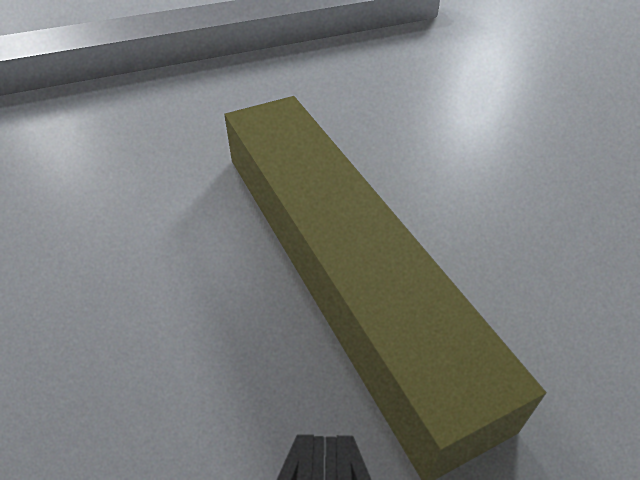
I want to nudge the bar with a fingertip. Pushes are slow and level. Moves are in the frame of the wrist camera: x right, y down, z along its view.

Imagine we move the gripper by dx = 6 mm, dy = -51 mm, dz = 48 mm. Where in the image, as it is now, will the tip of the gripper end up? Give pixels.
(344, 208)

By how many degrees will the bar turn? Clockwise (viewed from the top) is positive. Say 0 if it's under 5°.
-13
